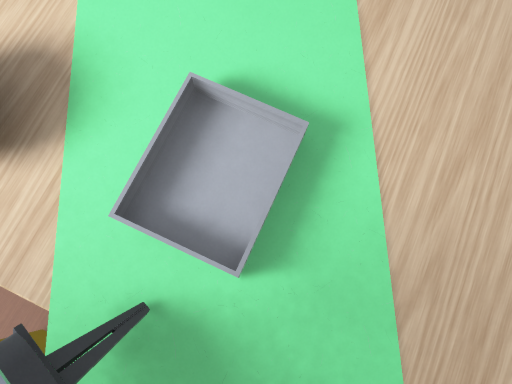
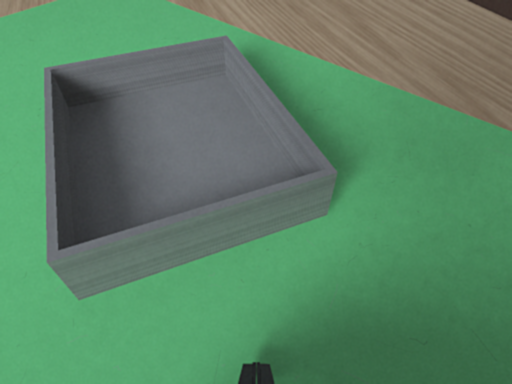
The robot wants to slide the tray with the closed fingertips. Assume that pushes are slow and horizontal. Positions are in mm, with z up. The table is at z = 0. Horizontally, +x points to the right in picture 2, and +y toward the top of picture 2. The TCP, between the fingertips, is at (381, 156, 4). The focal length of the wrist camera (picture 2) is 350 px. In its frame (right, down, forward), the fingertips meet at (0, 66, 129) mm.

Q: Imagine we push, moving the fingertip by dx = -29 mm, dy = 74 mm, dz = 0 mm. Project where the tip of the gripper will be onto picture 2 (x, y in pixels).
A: (199, 214)

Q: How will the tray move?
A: It slides along with almost no turn.
